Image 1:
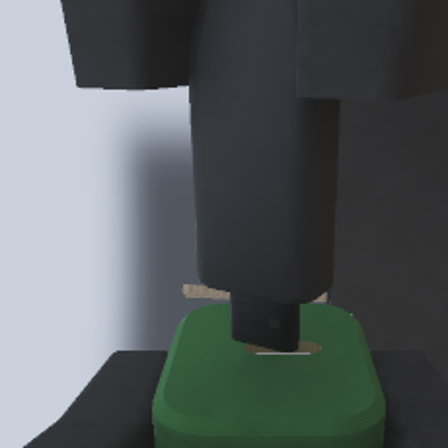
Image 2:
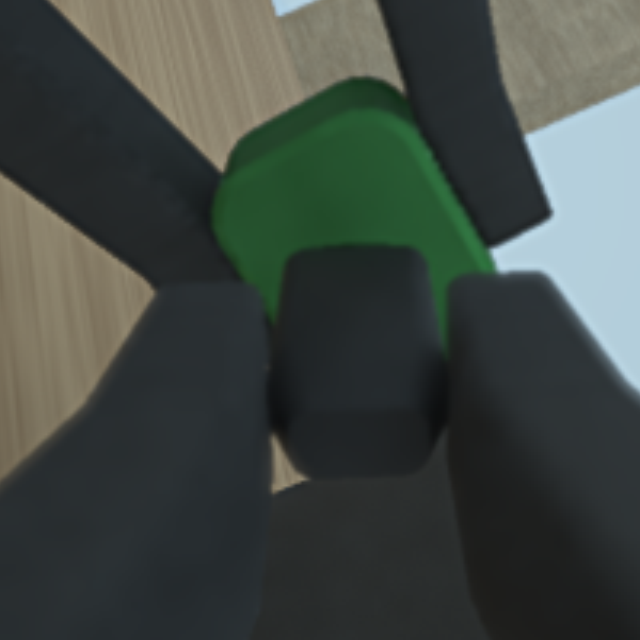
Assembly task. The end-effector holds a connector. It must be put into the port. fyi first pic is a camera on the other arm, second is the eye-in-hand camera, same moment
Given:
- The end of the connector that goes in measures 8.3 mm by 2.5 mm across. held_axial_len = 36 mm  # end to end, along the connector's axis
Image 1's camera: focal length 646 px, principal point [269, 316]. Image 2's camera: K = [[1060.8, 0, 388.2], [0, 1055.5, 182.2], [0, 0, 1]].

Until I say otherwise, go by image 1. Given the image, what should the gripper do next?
Twist the connector 28° anticlockwise, as seen from its tail end. Shift the connector 2 mm to the right and 3 mm away from the viewer. Then slide it straight in.
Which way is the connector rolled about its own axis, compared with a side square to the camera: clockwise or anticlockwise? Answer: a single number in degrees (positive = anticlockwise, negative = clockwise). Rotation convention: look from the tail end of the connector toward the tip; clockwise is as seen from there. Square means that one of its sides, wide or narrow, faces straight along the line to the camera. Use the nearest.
-28
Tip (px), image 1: [264, 343]
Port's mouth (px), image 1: [282, 347]
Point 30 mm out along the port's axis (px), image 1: [285, 75]
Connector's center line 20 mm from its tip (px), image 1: [264, 161]
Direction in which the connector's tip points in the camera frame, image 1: [0.00, 0.91, 0.40]
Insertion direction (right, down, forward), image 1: [0.00, 0.92, 0.39]
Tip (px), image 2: [355, 254]
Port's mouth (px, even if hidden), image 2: [353, 280]
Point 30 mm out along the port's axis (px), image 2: [358, 433]
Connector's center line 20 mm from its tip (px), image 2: [357, 342]
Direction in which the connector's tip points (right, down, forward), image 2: [-0.04, -0.32, 0.95]
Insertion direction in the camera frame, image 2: [-0.04, -0.33, 0.94]
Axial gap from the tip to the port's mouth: 2 mm
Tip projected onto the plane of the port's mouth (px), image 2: [355, 245]
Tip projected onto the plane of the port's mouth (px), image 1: [264, 361]
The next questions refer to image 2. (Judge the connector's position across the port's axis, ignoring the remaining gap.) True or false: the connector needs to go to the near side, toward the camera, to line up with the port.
False
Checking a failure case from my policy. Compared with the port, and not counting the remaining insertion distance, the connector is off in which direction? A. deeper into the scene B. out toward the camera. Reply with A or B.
B
